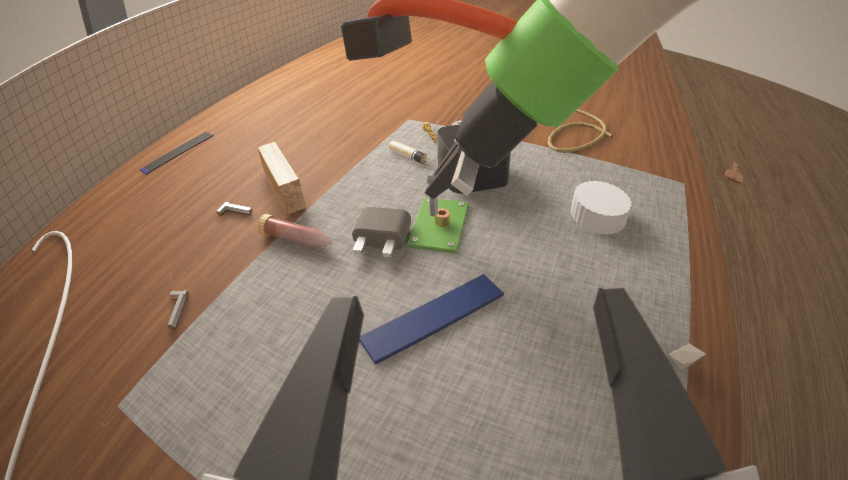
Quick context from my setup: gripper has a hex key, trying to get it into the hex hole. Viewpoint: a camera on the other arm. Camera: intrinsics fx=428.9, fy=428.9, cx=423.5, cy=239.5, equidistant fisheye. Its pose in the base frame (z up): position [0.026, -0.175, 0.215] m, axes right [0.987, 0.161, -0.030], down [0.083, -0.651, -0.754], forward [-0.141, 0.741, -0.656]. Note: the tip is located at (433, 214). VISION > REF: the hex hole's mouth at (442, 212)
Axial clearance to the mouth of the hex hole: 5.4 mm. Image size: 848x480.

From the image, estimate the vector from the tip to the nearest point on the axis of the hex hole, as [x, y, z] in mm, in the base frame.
[5.4, 9.6, 0.0]
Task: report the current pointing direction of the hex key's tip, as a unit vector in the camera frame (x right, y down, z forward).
[0.03, 0.75, 0.66]
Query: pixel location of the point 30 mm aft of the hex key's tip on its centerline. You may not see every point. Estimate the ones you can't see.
(432, 180)
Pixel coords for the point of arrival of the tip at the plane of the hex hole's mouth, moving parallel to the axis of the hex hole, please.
(433, 219)
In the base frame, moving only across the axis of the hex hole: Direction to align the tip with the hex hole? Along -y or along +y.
+y
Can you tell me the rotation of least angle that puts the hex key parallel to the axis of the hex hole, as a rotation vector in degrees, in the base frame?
[0, 0, 0]
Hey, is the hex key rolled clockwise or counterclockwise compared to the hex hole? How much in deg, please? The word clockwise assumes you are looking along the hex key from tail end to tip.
Can't tell exactly from this view: somewhere between 13° clockwise and 30° counterclockwise. I'd look again from closer, or from another side.
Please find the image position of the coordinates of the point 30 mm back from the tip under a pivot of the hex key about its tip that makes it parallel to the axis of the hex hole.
(432, 180)
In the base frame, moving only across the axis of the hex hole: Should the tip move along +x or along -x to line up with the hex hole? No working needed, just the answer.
+x
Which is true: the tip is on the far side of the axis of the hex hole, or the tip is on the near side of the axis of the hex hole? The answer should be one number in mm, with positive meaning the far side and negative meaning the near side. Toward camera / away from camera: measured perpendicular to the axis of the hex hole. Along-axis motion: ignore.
-8.7
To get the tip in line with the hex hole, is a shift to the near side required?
no
